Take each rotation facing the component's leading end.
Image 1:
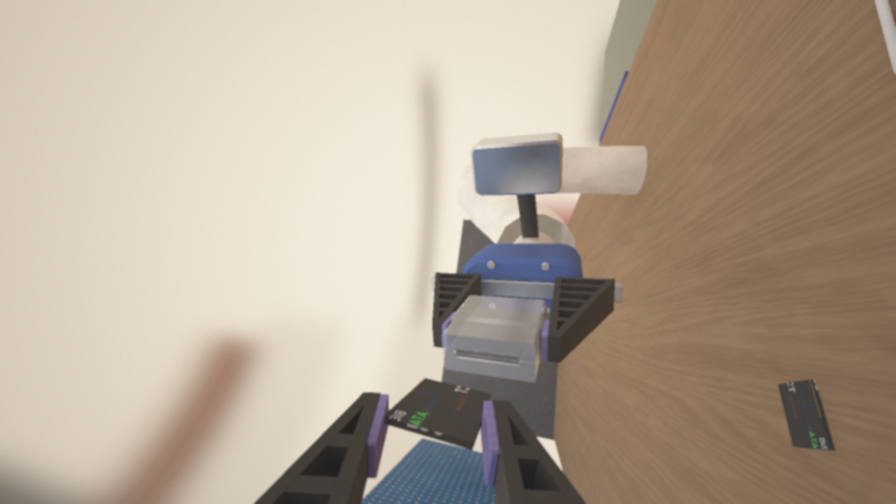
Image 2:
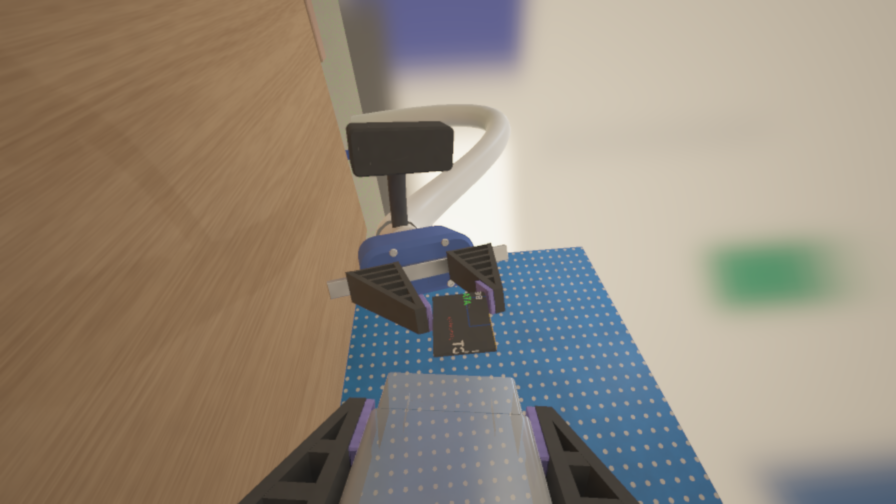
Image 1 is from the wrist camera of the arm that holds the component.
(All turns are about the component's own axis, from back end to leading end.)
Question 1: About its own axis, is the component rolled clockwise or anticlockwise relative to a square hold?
anticlockwise
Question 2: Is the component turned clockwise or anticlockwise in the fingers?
anticlockwise
